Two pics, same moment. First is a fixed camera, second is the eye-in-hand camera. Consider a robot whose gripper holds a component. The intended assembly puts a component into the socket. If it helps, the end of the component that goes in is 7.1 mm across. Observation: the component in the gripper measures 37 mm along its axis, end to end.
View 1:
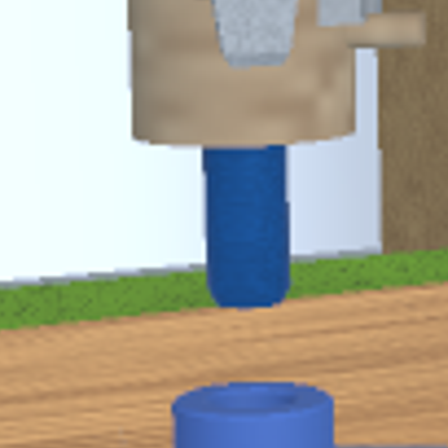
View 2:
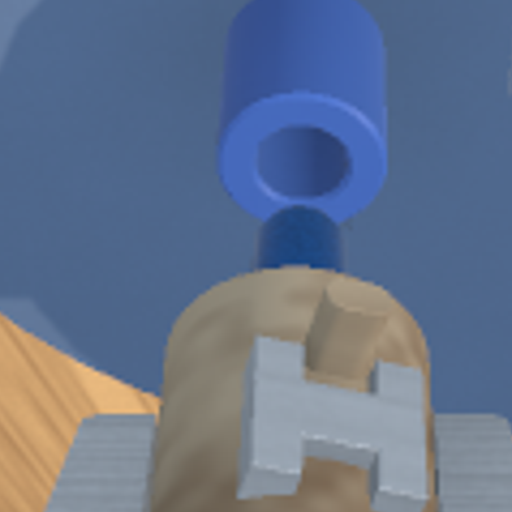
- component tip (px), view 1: (249, 302)
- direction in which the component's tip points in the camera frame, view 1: [0.04, 0.99, 0.14]
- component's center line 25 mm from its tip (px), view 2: (294, 478)
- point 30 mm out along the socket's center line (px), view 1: (241, 43)
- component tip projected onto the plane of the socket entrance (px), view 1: (252, 397)
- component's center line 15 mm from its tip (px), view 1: (243, 125)
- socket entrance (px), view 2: (301, 166)
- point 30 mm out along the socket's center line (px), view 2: (295, 443)
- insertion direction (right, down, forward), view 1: [0.04, 0.99, 0.14]

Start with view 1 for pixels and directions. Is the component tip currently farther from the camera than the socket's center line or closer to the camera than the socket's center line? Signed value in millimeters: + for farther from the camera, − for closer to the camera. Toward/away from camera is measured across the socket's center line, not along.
0
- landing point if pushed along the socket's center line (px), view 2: (301, 166)
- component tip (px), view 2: (300, 234)
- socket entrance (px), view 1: (252, 397)
